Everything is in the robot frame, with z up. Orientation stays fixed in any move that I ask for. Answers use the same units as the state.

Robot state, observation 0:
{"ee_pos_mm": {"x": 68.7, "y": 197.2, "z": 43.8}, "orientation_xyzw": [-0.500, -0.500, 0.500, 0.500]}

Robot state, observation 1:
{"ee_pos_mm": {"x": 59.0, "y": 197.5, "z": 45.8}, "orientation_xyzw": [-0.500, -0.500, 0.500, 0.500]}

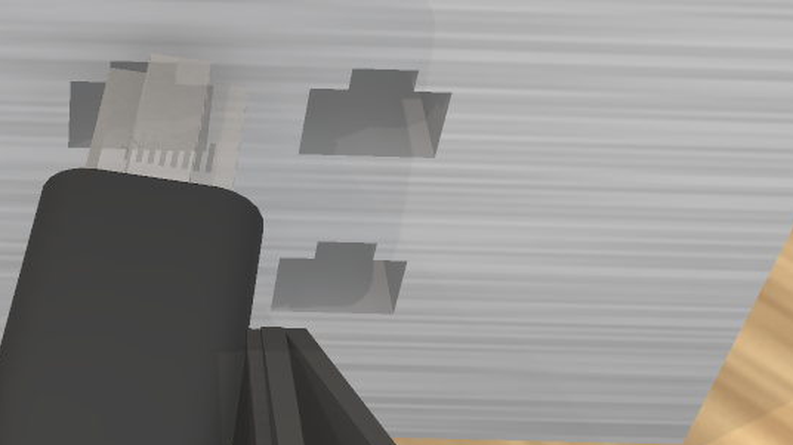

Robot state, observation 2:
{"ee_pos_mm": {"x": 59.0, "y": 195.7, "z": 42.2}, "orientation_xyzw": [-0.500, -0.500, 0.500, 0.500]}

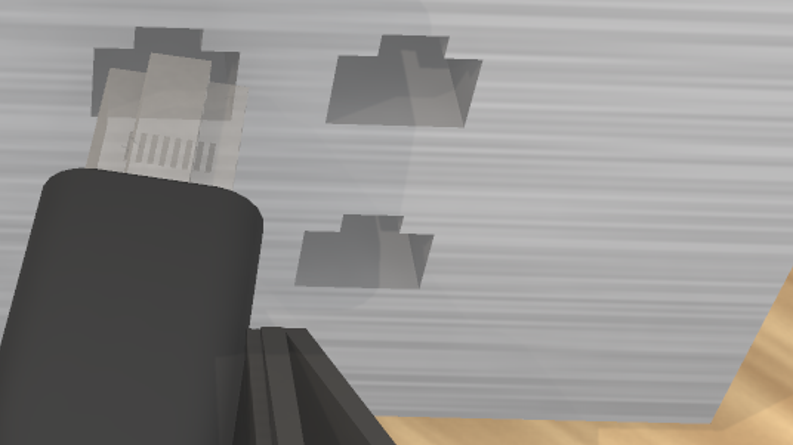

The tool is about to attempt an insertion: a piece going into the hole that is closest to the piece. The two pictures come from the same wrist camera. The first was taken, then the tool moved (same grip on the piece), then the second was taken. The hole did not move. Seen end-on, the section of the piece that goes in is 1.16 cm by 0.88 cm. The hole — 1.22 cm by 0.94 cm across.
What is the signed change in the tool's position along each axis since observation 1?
{"x": 0.0, "y": -1.8, "z": -3.6}
